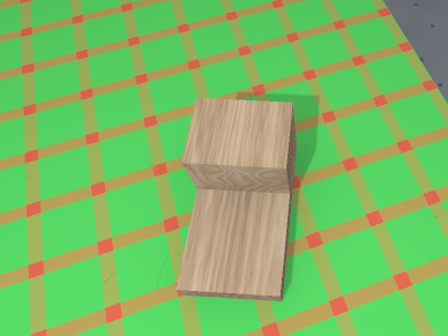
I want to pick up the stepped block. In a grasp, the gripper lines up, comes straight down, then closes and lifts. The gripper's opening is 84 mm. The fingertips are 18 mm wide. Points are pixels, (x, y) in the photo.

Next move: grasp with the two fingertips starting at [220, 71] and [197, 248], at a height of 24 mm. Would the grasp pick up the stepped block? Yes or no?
Yes
